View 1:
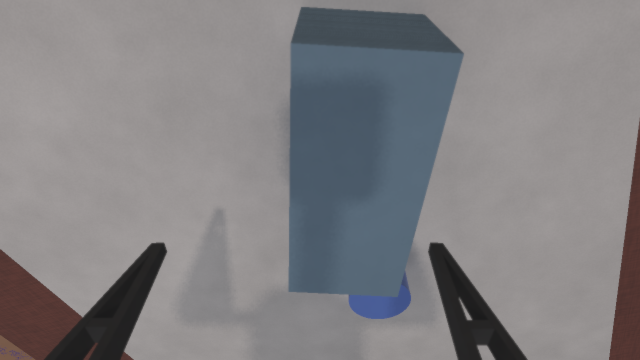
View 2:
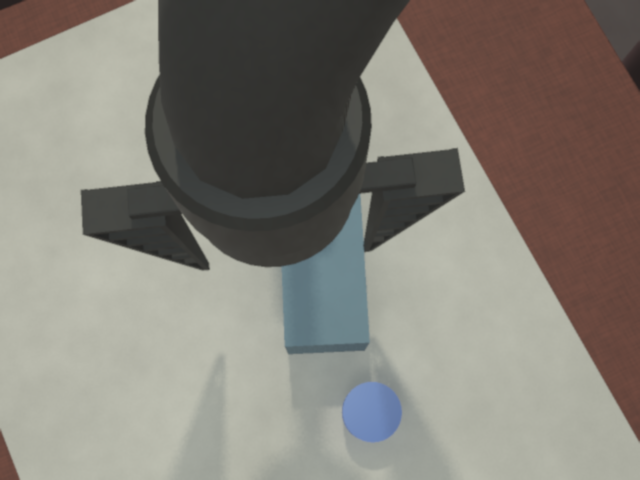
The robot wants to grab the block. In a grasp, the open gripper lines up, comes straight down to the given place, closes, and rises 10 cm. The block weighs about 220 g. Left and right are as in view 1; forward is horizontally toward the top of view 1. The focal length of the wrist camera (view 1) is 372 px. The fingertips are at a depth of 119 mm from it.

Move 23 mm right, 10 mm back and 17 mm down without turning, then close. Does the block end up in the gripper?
No

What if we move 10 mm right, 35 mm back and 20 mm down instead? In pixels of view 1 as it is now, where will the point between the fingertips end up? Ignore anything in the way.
[326, 272]

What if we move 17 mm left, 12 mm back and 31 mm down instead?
[261, 213]

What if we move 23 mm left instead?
[224, 246]

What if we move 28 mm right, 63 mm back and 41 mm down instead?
[361, 279]

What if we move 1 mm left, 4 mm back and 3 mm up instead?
[293, 261]

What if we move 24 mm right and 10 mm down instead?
[369, 226]

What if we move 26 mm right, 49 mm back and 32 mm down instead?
[361, 272]
